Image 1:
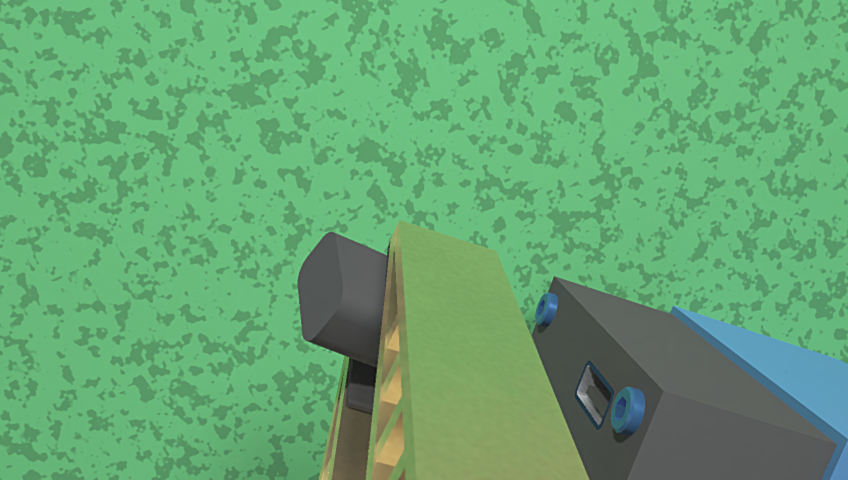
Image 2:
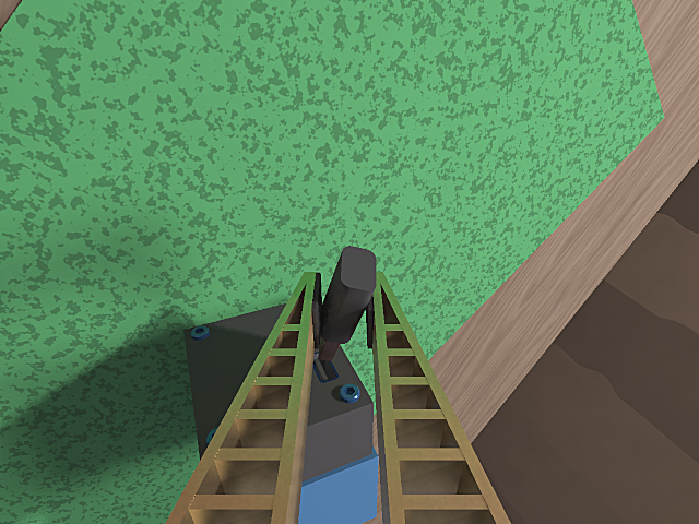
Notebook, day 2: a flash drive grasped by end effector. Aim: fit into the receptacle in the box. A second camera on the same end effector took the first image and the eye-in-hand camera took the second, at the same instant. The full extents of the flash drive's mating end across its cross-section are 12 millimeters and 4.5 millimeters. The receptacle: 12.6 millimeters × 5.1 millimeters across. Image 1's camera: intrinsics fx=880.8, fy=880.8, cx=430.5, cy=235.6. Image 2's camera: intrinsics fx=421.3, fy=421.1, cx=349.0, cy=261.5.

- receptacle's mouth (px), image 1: [593, 393]
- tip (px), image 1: [532, 370]
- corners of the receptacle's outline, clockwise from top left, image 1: [587, 363], [612, 394], [599, 426], [576, 393]
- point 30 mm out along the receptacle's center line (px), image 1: [403, 336]
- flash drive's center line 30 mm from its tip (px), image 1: [362, 302]
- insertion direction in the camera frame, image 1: [0.94, 0.30, 0.16]
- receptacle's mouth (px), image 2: [323, 366]
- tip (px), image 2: [326, 344]
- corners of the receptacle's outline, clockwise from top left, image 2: [309, 355], [324, 351], [337, 377], [322, 381]
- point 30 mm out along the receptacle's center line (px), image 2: [318, 292]
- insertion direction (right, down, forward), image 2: [0.02, 0.85, 0.53]
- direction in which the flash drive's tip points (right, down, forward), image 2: [-0.26, 0.67, 0.70]
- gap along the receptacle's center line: 10.7 mm
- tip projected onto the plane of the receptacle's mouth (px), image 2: [327, 368]
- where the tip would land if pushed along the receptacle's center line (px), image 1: [598, 391]
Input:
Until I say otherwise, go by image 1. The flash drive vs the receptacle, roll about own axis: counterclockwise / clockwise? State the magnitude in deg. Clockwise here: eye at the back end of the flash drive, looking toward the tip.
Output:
clockwise, 23°
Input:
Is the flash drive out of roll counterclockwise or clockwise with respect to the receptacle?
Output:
clockwise
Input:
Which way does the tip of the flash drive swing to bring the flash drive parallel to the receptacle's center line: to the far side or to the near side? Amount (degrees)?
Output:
near side, 21°
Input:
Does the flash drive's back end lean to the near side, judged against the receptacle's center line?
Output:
yes
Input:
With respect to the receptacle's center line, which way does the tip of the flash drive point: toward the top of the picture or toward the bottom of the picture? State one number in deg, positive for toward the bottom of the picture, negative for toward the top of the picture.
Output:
+4
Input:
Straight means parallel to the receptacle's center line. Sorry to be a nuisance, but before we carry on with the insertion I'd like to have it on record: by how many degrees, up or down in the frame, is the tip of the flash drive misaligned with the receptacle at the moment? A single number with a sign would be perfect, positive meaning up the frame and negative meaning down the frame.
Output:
-4°
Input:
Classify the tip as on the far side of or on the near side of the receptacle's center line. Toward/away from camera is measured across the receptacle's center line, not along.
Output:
near side
